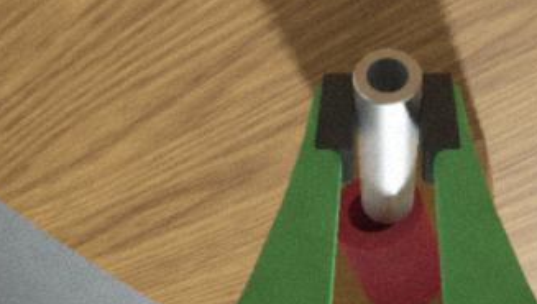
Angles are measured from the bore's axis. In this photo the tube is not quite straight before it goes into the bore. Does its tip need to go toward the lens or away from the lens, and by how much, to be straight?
Toward the lens, 16°
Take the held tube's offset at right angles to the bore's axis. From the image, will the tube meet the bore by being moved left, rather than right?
Yes
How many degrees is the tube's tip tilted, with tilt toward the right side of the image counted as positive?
-8°
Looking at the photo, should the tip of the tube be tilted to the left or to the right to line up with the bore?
To the right.
